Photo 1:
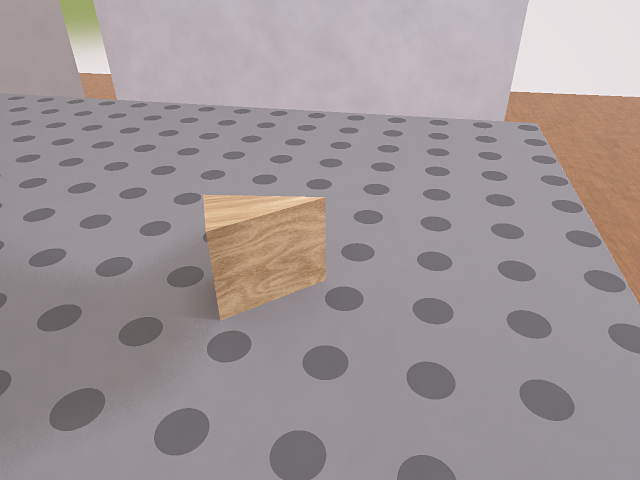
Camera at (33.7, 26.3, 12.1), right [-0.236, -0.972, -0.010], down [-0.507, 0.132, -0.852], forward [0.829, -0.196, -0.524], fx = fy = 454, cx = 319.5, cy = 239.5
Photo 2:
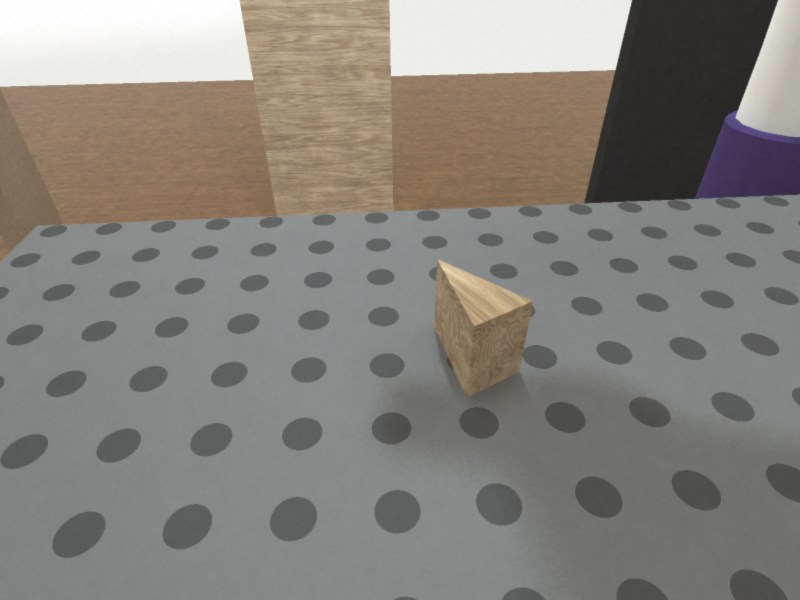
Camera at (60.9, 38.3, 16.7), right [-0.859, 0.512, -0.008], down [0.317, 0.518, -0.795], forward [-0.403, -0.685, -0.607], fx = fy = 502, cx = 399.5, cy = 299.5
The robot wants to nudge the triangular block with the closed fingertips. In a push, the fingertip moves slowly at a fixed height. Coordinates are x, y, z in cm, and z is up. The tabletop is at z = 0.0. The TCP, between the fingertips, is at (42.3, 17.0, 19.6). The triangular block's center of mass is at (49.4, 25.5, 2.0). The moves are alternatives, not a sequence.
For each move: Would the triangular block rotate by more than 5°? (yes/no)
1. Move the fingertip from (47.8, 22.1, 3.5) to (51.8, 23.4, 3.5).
yes
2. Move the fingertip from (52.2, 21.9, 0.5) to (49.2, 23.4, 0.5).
yes
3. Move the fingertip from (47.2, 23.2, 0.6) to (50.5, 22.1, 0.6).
yes
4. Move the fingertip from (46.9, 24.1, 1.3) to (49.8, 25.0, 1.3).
yes
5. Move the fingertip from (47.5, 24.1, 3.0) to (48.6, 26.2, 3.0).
yes
